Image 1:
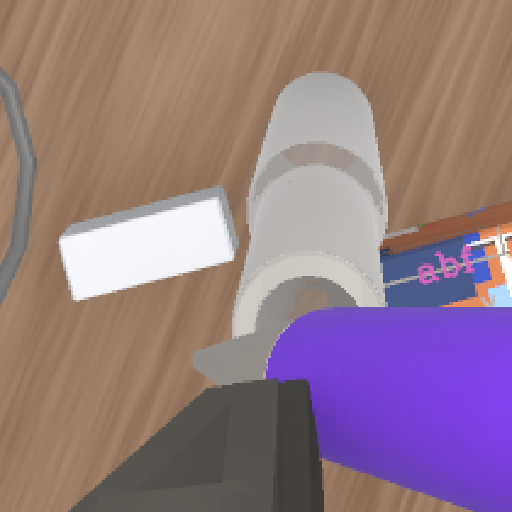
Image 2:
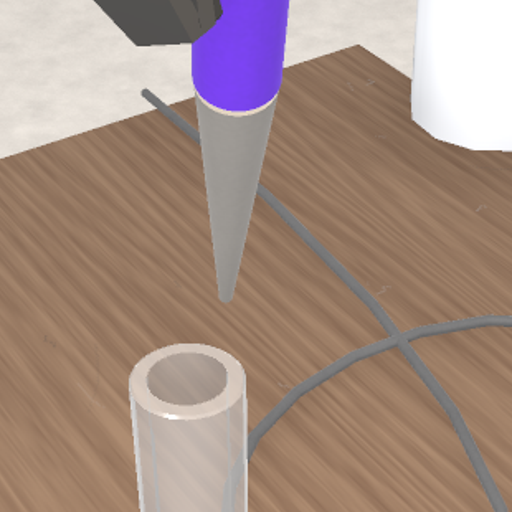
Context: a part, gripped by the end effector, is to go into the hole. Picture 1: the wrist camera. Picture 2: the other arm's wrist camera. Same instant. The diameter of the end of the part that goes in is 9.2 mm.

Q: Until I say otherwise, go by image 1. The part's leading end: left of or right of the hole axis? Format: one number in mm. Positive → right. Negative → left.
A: -10.1
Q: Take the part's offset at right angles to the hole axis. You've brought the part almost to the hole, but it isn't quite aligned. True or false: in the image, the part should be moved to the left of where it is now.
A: False
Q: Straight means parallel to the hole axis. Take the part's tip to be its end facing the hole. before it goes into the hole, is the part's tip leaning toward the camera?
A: no
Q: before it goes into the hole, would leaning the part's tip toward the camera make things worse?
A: no
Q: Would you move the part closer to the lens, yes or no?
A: Yes
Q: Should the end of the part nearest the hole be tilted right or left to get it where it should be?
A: right
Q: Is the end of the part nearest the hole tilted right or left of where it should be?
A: left
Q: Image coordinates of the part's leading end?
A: (200, 359)
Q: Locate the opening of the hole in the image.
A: (309, 331)
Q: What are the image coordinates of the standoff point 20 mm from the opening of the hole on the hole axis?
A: (305, 399)
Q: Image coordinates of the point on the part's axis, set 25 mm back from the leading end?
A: (261, 370)
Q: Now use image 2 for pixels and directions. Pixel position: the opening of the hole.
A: (187, 378)
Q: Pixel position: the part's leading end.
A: (225, 296)
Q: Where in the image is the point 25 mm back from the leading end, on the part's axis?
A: (231, 190)
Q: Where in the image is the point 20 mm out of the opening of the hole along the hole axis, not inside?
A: (180, 256)
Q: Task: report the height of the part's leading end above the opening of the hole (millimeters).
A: 6.8
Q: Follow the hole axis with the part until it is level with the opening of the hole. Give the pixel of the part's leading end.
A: (226, 336)
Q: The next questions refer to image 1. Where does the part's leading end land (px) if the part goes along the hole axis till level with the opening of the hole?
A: (206, 338)
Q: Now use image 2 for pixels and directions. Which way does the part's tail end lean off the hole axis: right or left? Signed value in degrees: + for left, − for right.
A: -2
